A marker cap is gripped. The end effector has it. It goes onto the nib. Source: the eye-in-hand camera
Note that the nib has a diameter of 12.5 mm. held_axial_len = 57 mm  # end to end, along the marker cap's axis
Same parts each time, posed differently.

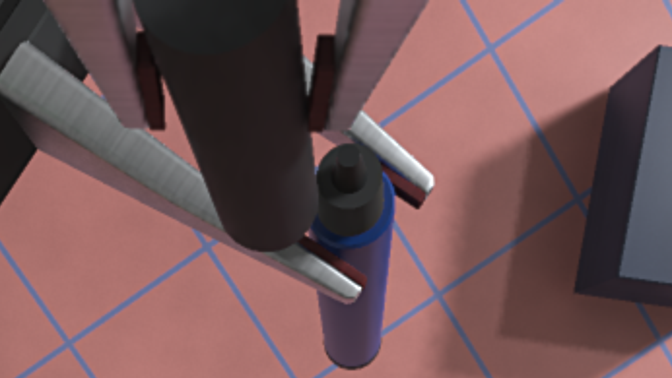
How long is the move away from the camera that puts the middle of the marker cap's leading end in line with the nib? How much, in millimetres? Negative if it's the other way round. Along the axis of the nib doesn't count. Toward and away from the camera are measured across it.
5.5
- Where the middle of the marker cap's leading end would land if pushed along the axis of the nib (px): x=267, y=203

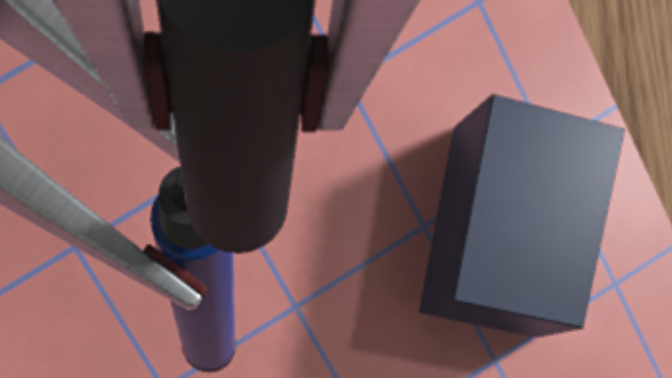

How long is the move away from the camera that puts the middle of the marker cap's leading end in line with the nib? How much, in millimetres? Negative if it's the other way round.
11.8
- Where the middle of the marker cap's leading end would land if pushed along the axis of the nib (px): x=237, y=239

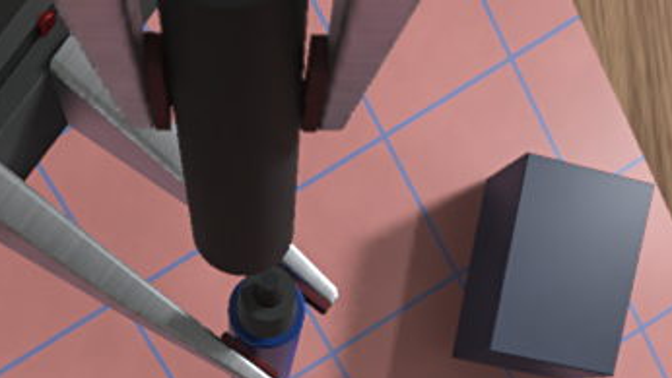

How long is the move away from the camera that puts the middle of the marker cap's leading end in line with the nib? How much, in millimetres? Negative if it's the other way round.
0.5
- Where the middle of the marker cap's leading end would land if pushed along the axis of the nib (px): x=242, y=281
